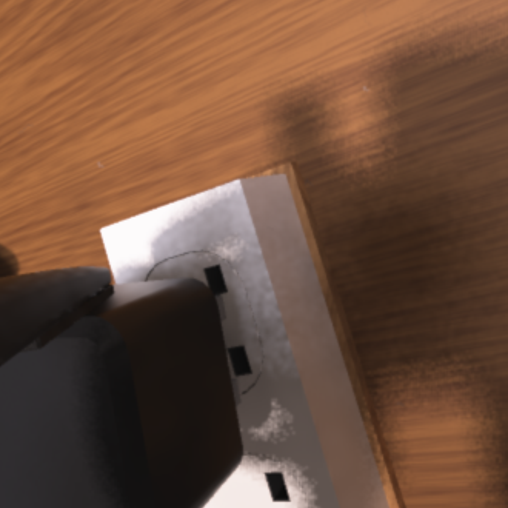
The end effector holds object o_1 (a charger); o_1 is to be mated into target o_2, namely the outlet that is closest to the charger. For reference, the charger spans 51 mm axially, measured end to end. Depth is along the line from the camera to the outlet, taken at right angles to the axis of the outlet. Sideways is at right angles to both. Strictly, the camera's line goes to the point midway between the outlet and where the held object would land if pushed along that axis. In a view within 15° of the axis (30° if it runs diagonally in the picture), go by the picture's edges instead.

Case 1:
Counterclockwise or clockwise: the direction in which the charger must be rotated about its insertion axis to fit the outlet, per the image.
counterclockwise
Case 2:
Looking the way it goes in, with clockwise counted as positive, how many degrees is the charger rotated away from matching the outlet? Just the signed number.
+8
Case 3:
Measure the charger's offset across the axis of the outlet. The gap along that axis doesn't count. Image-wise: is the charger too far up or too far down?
Too far down
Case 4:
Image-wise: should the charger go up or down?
Up
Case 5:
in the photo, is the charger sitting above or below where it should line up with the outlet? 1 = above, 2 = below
2
